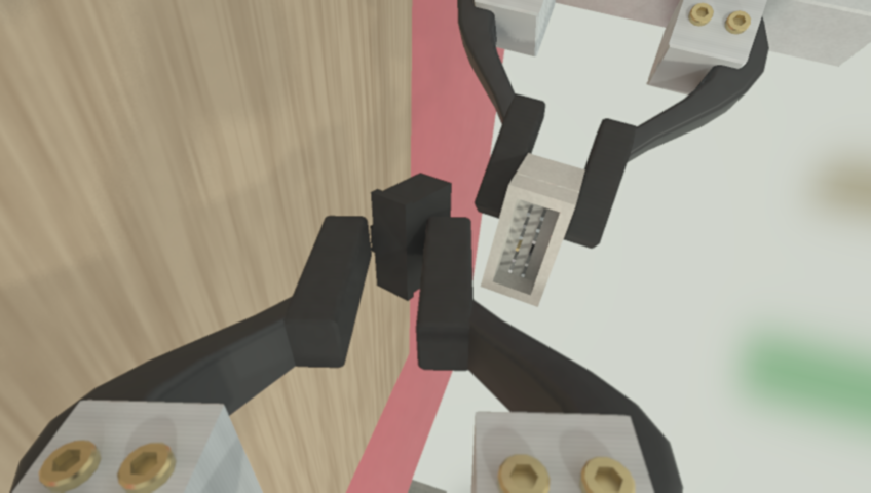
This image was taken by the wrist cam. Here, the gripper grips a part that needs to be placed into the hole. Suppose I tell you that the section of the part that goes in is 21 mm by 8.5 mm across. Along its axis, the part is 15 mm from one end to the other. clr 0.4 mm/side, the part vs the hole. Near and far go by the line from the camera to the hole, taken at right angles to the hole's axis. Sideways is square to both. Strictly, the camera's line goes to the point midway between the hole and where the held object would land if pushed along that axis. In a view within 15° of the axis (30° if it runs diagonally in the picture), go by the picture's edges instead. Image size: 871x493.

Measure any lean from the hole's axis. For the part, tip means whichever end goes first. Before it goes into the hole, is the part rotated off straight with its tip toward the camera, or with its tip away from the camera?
It's rotated with its tip toward the camera.
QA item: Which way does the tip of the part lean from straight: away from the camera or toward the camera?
The tip leans 11° toward the camera.
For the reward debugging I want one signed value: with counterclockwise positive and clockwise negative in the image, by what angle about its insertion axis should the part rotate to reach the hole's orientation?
-9°
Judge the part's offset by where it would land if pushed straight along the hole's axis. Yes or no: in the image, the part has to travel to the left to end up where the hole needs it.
No
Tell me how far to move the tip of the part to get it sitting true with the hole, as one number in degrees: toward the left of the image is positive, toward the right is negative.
16°
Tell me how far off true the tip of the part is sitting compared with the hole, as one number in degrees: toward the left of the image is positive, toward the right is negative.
-16°
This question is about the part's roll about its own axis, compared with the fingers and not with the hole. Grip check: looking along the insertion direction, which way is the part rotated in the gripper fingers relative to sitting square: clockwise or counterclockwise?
Clockwise
